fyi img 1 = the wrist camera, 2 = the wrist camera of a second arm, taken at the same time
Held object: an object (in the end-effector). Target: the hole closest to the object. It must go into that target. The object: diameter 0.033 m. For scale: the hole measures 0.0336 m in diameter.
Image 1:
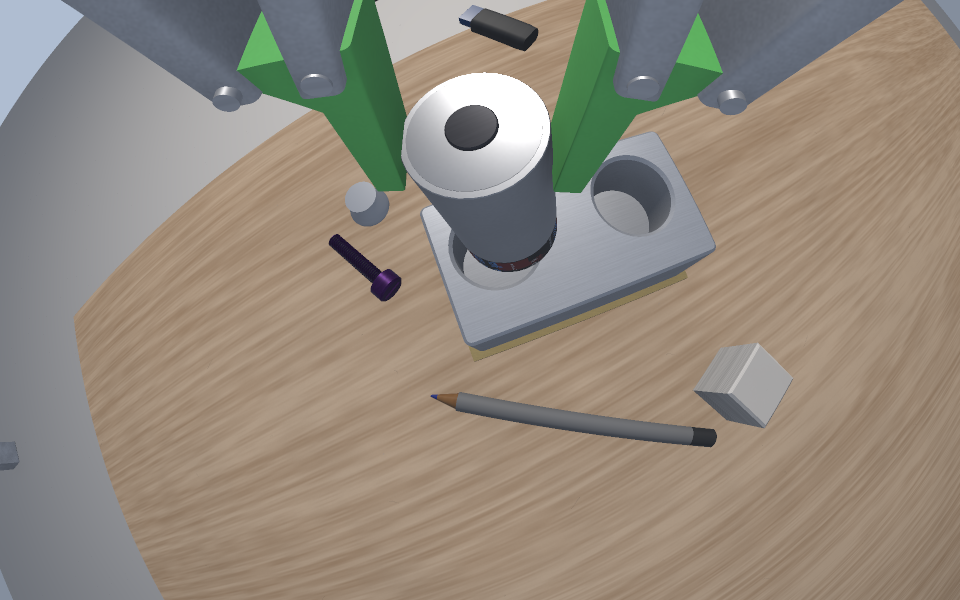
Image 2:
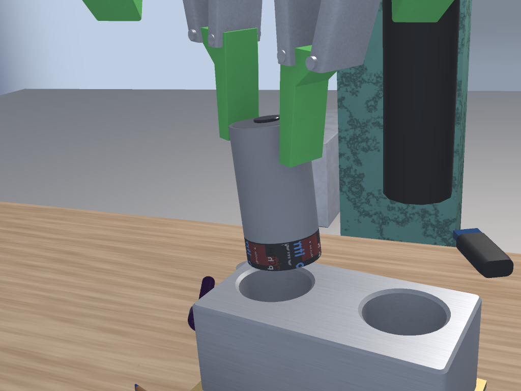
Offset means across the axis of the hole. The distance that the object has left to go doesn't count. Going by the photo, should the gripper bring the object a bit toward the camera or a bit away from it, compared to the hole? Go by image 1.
A bit toward the camera, 1 mm.
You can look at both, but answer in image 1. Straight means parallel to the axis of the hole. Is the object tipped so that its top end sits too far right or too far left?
left
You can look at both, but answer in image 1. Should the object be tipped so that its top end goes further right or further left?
right
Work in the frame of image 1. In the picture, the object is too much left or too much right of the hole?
Too much right
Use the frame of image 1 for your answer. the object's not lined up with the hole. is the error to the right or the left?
to the right
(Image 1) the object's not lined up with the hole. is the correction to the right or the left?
to the left
